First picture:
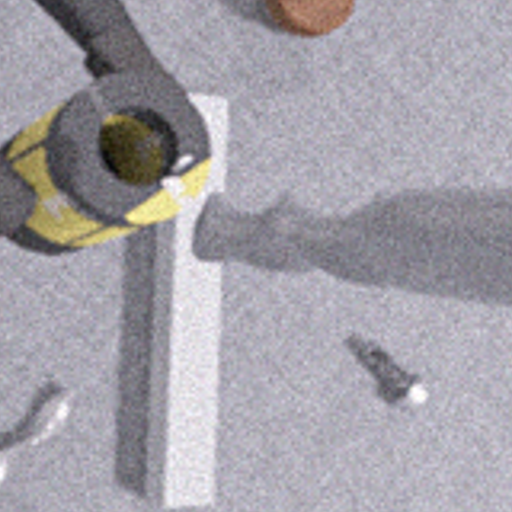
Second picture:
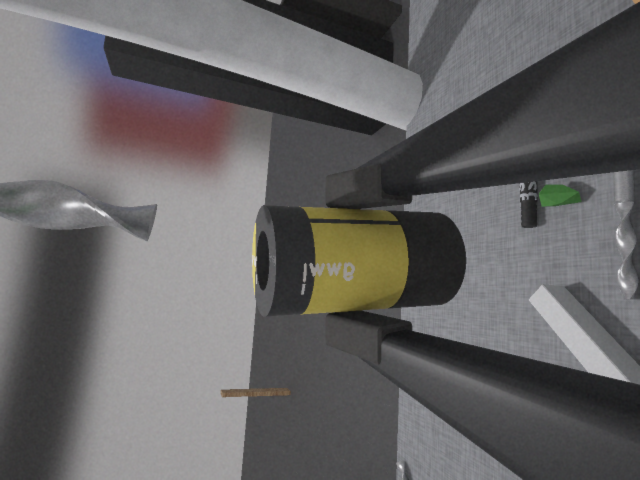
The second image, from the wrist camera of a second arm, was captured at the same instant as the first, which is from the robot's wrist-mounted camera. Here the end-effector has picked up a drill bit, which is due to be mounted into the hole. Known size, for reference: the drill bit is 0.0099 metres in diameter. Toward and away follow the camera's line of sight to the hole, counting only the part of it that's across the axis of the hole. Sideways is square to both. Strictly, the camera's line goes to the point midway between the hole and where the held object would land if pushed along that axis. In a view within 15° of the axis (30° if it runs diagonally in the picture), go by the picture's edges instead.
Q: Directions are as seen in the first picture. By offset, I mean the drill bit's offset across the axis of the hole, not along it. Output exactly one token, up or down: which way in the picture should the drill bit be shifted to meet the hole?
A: up
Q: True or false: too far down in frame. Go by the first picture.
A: True
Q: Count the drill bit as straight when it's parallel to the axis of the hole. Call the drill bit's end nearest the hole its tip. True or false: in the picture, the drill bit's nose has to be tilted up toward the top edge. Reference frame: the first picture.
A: False
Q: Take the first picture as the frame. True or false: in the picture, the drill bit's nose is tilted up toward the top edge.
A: True
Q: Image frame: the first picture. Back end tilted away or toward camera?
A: toward
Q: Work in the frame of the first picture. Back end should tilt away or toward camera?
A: away
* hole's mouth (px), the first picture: (139, 146)
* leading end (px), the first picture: (209, 226)
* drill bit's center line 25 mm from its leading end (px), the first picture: (279, 231)
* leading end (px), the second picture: (152, 222)
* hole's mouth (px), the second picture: (262, 260)
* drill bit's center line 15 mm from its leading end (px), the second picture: (74, 209)
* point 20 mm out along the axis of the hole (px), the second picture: (157, 261)
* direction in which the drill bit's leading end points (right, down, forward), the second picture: [0.95, 0.17, 0.28]
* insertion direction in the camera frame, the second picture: [0.93, 0.01, 0.36]
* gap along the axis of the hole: 21.6 mm
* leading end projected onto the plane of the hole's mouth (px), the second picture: (251, 224)
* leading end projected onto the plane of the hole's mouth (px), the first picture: (150, 246)
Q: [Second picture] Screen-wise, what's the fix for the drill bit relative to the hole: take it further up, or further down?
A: Take it further down on the screen.
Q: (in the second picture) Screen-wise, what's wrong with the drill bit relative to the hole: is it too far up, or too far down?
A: It's too far up on the screen.
